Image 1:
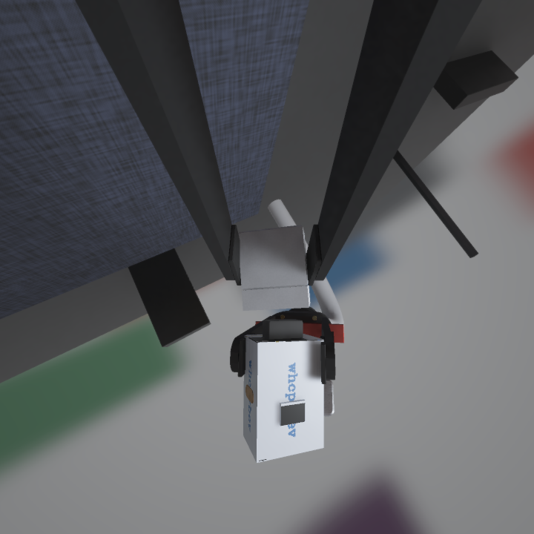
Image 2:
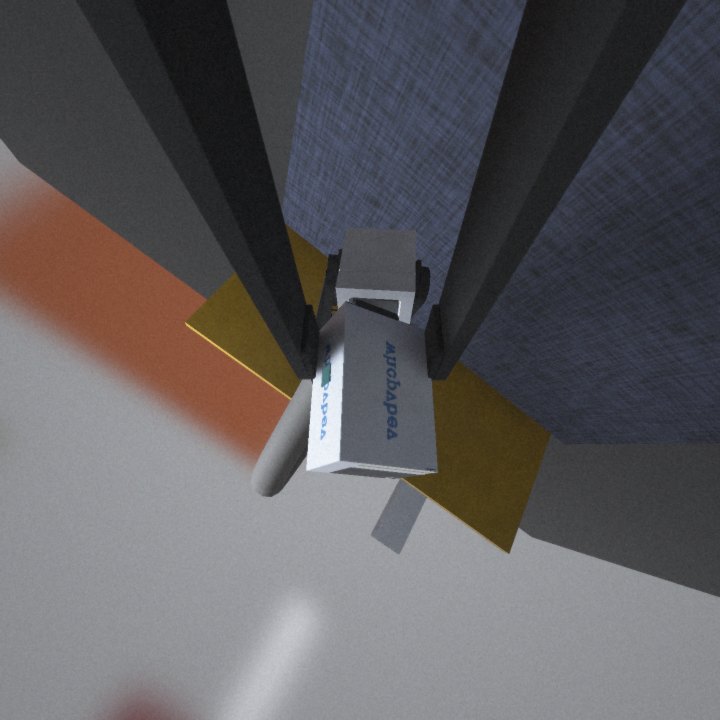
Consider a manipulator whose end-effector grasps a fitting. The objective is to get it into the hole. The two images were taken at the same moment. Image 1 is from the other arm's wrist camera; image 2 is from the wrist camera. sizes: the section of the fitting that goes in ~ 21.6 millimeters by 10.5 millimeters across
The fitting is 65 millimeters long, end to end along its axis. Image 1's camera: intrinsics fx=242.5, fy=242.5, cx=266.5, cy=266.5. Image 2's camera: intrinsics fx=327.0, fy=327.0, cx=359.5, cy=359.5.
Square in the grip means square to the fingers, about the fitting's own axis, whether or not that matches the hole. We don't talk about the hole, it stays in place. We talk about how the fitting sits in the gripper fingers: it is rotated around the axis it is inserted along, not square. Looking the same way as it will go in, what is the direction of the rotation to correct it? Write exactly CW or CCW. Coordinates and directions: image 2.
CCW

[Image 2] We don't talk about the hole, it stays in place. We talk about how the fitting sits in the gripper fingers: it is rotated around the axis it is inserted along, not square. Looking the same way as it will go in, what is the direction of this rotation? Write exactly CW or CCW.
CW

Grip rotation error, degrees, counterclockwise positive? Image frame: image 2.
-32°

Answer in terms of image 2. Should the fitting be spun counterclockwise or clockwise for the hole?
Counterclockwise

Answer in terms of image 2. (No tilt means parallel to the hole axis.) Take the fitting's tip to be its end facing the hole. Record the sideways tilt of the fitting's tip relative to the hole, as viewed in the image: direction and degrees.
Left, 4°

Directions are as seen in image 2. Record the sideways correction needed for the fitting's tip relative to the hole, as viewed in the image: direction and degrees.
Right, 4°

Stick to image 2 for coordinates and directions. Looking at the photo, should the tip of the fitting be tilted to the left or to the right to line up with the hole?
To the right.

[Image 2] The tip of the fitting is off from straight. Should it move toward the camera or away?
away

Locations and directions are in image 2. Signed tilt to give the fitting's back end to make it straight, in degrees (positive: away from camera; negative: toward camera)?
-5°

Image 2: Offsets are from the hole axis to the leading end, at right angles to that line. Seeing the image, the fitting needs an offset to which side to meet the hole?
The right

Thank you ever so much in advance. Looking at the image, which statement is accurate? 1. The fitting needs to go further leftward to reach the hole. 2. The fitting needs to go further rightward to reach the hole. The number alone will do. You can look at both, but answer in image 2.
2

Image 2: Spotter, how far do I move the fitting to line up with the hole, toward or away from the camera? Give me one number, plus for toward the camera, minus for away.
-6.8 mm

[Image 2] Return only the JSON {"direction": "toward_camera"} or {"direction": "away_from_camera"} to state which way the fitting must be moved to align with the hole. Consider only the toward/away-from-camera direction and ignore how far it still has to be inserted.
{"direction": "away_from_camera"}

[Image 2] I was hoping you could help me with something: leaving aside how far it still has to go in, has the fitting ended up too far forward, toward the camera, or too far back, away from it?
forward
